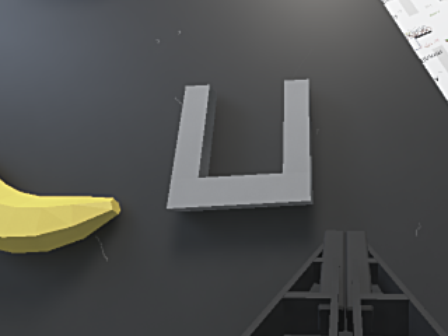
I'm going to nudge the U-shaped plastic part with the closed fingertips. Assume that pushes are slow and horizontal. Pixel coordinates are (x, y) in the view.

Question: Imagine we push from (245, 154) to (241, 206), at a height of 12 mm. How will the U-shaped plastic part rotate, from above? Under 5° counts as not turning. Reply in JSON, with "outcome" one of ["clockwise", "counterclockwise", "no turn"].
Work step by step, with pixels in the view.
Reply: In the view, it goes mostly down.
The center of mass is at (245, 154).
The push's line passes through the center of mass.
Pushing down, through the center of mass, slides it with almost no turn.
Answer: {"outcome": "no turn"}
